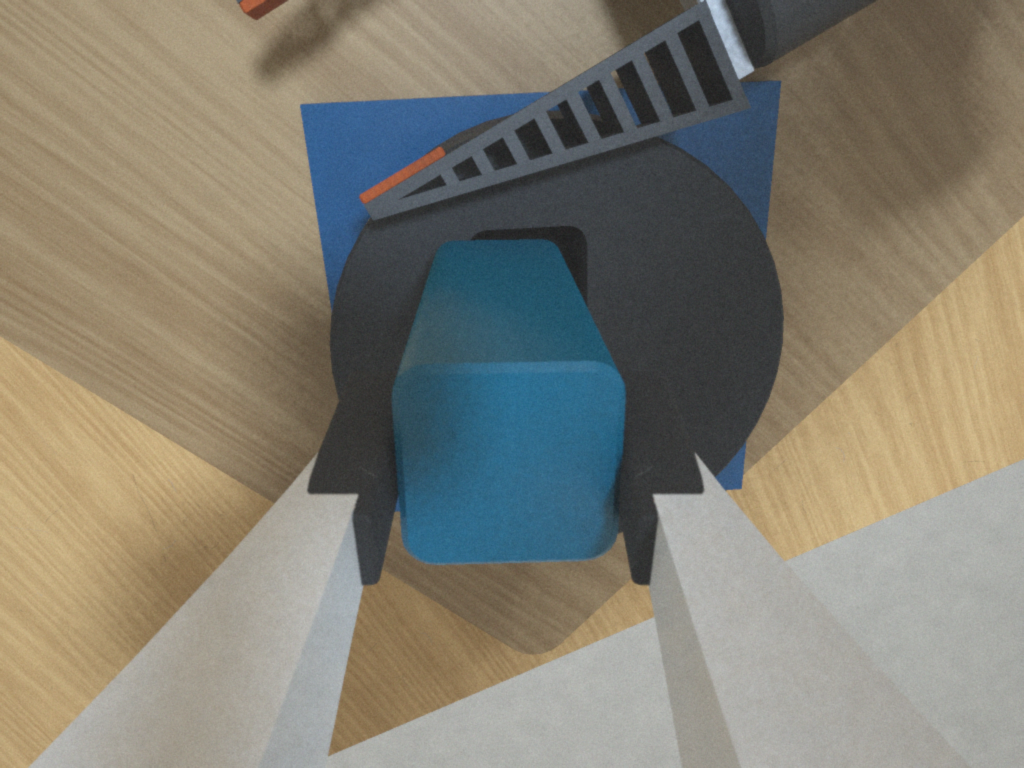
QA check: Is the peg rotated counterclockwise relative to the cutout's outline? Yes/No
No
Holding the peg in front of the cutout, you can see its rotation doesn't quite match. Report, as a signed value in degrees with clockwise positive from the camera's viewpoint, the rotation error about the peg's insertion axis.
+2 degrees
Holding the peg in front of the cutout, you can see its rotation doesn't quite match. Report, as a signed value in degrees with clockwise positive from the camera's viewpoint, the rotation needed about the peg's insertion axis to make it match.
-2 degrees
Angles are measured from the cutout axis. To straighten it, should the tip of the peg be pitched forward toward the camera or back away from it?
The tip should be pitched forward toward the camera.
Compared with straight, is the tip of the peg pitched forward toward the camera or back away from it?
The tip is pitched back away from the camera.
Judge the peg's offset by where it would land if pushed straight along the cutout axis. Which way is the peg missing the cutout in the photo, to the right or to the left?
It's missing it to the left.
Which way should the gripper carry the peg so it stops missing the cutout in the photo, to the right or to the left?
It should carry it to the right.
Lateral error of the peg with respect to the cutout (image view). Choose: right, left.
Left
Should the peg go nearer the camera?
No
